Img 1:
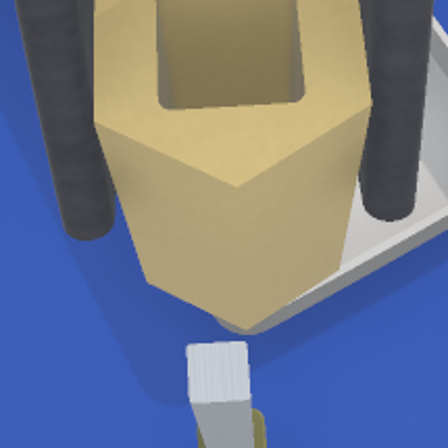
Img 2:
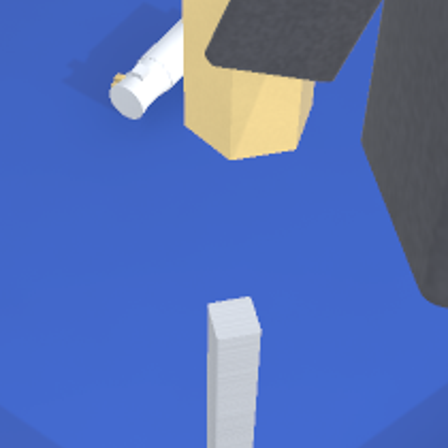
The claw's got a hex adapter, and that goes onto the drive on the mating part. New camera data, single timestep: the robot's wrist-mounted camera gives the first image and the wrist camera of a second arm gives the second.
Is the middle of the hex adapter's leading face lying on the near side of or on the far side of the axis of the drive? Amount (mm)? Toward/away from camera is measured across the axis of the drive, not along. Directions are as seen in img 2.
Near side, 4.7 mm
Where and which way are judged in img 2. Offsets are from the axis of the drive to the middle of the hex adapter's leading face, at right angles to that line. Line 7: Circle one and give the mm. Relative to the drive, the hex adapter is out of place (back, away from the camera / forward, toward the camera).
Forward, toward the camera, 4.7 mm
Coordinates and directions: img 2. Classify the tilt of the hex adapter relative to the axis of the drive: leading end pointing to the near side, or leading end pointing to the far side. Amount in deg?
0°
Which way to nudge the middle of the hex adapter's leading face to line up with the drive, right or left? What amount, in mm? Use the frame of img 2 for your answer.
Left, 1.1 mm
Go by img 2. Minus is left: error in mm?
1.1 mm
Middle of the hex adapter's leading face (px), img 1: [239, 225]
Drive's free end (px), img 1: [218, 372]
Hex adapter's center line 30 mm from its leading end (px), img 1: [230, 81]
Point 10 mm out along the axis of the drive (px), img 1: [215, 357]
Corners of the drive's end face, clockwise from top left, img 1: [186, 344], [246, 340], [250, 399], [189, 403]
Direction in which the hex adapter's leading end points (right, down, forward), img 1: [-0.01, 0.46, 0.89]
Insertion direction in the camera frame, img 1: [-0.01, 0.46, 0.89]
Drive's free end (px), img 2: [234, 317]
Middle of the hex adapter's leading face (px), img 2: [248, 116]
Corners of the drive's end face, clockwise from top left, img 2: [207, 303], [250, 296], [261, 332], [217, 340]
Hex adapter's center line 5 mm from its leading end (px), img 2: [249, 94]
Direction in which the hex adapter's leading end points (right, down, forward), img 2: [0.06, 0.66, 0.75]
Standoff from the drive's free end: 64.8 mm
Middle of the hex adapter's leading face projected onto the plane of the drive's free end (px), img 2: [238, 336]
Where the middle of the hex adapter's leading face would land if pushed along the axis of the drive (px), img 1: [249, 371]
